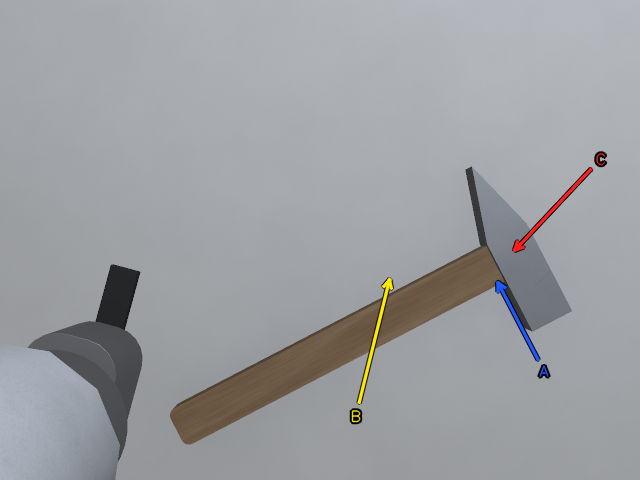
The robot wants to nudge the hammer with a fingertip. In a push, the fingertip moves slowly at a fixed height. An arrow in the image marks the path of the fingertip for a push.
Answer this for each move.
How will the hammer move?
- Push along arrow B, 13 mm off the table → It slides, and turns clockwise by about 25° (seen from above).
